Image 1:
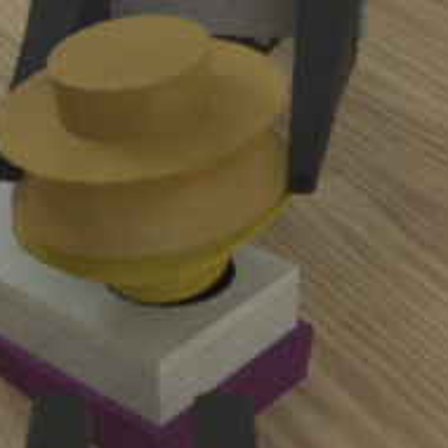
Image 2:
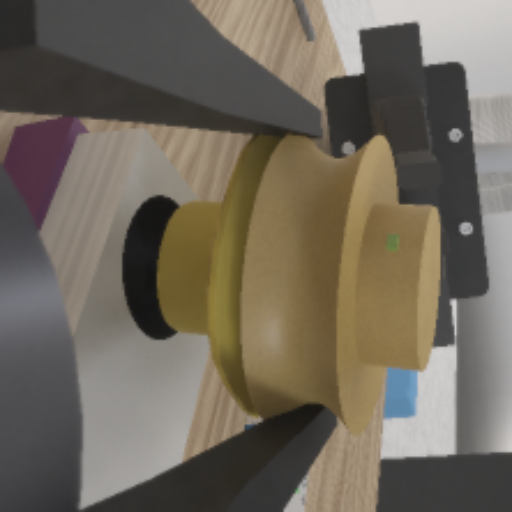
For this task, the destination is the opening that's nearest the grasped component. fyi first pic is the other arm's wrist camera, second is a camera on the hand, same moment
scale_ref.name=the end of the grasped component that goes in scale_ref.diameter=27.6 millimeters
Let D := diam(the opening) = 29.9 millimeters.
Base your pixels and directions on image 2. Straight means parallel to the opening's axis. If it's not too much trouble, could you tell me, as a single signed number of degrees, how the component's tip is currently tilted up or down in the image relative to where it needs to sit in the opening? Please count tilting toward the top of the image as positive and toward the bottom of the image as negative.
+6°

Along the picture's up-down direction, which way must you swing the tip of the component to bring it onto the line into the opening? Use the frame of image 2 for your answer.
Downward

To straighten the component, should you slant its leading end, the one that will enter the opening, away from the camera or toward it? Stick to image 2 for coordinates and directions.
away

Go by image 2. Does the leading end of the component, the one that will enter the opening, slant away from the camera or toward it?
toward

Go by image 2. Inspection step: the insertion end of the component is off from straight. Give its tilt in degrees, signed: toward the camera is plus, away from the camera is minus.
6°

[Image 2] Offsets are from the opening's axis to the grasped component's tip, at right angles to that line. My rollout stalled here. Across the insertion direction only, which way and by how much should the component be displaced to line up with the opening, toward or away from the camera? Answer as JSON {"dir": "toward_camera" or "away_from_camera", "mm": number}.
{"dir": "toward_camera", "mm": 3}
